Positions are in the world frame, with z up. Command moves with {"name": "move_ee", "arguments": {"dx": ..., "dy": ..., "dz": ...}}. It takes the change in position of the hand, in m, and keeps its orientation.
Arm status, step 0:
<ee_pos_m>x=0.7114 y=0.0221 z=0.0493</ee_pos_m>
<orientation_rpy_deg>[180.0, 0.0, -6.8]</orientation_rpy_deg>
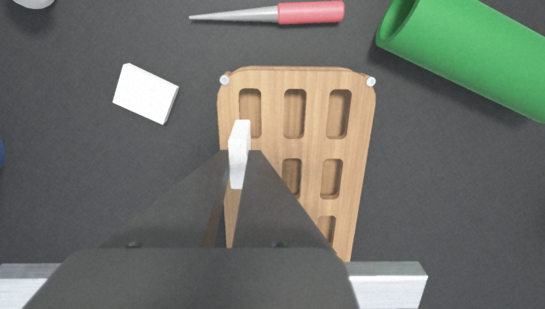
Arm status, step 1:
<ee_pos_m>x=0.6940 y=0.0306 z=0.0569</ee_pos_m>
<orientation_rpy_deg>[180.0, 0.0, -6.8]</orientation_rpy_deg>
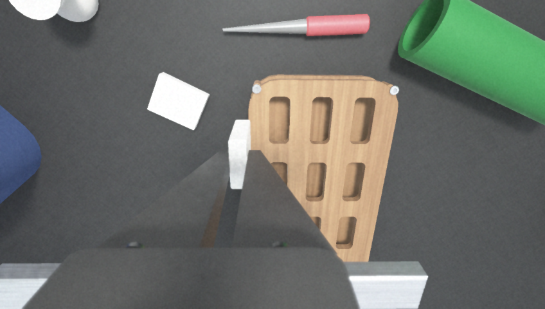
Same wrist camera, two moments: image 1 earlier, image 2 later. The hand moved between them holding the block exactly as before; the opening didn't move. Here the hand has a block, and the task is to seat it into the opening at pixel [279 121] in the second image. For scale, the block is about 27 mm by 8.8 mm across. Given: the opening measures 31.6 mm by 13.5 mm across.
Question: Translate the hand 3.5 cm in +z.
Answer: {"name": "move_ee", "arguments": {"dx": 0.0000, "dy": 0.0000, "dz": 0.0350}}
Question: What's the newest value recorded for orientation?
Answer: [180.0, 0.0, -6.8]
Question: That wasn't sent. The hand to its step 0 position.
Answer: {"name": "move_ee", "arguments": {"dx": 0.0174, "dy": -0.0085, "dz": -0.0076}}
